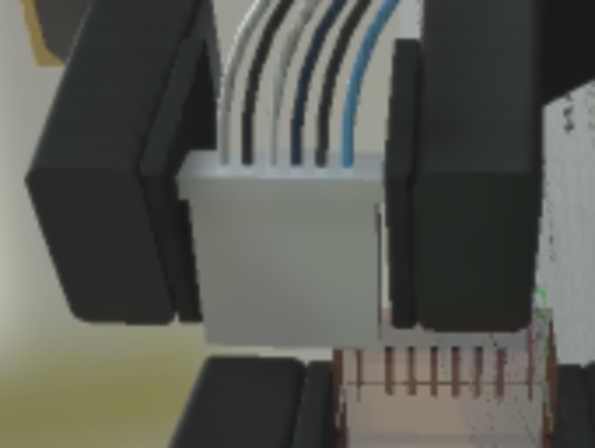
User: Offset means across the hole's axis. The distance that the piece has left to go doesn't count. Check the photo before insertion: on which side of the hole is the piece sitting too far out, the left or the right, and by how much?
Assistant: The left, 13.1 mm
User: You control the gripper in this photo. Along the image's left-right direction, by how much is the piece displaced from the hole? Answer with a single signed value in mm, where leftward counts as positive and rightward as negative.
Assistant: +13.1 mm
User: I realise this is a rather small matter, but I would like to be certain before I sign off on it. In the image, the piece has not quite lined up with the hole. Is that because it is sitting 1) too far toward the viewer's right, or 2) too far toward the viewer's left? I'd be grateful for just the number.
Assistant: 2
